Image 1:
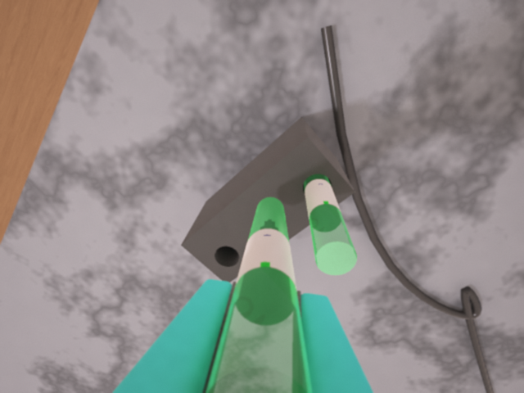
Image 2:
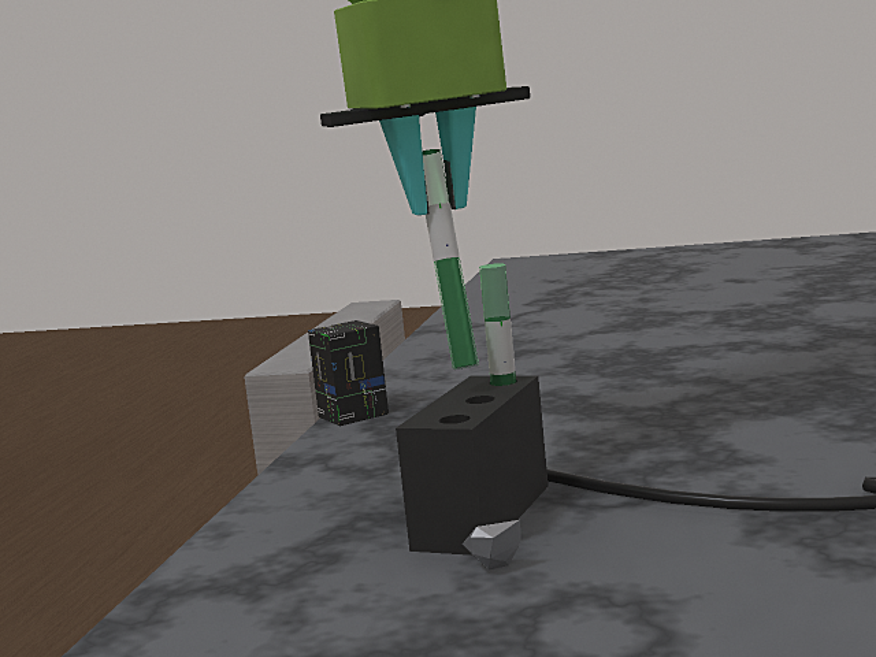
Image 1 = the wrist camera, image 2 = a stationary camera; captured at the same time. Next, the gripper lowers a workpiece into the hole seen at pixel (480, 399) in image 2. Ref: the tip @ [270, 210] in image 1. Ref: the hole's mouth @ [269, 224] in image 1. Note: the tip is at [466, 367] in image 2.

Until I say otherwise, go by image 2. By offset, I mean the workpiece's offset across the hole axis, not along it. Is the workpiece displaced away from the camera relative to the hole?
Yes

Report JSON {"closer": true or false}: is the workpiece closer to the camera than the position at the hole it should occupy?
{"closer": false}

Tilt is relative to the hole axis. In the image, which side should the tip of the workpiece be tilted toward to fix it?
Left

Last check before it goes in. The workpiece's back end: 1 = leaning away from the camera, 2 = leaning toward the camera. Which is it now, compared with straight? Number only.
1

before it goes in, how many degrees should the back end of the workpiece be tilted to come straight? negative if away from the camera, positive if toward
+14°

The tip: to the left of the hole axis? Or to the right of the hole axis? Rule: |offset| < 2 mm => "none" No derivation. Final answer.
left

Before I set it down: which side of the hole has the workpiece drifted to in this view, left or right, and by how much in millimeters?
Left, 5.2 millimeters
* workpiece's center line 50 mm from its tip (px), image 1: [268, 246]
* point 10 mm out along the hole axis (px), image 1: [268, 234]
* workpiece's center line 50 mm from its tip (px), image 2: [447, 266]
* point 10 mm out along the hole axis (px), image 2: [478, 379]
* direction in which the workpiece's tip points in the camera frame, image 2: [0.18, 0.98, -0.05]
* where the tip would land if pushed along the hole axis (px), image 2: [468, 393]
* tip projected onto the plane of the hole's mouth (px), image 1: [271, 198]

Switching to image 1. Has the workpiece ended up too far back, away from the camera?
No
